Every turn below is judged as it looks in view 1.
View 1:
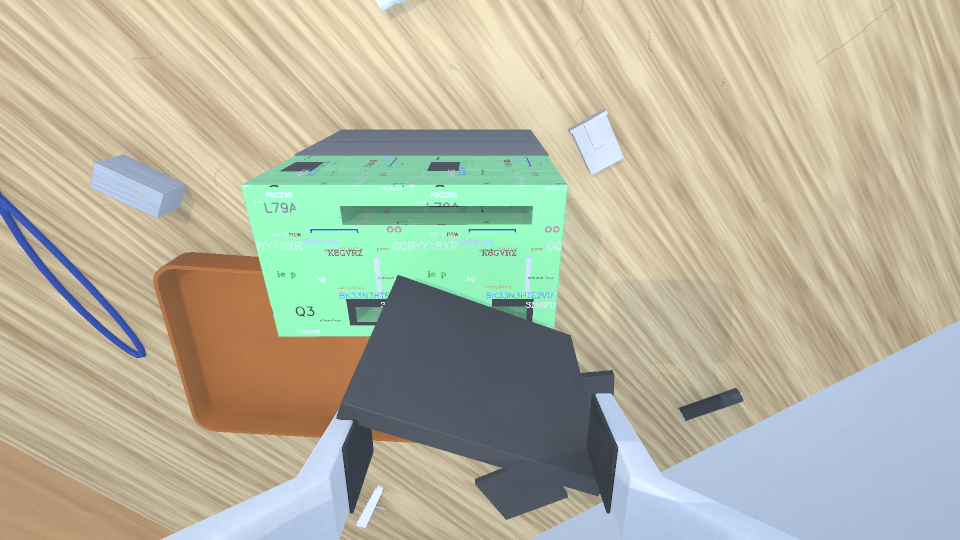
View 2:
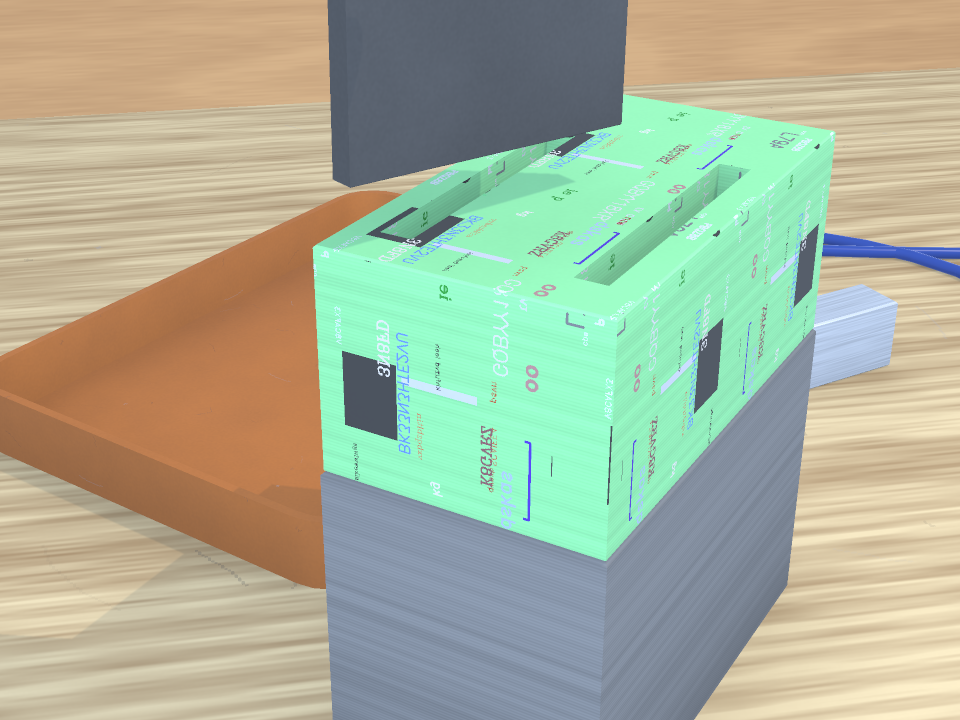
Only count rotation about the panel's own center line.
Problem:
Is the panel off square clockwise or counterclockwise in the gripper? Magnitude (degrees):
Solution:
21.2 degrees clockwise
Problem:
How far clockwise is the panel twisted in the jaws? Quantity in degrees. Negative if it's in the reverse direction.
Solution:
21.2
